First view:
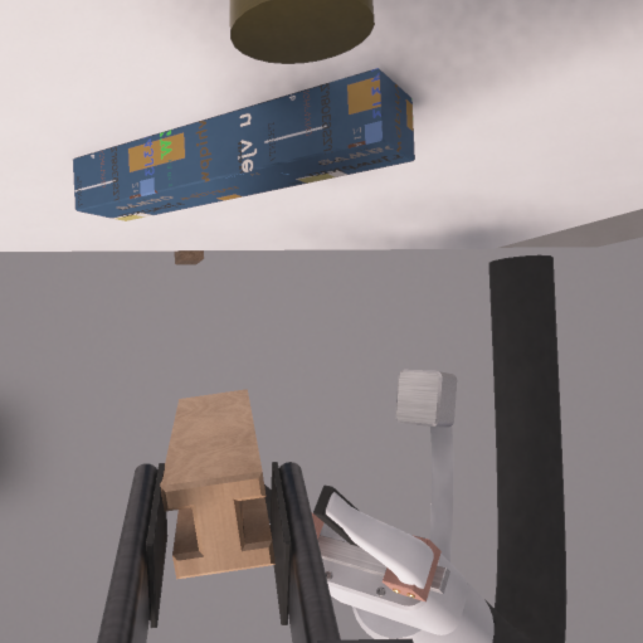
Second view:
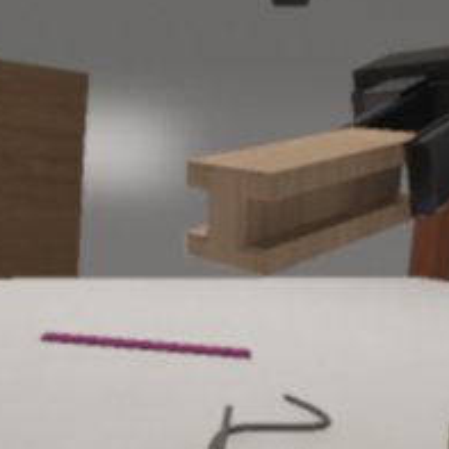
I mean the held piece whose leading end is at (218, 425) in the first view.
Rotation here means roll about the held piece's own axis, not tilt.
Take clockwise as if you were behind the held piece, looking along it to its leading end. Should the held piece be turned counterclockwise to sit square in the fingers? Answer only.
no
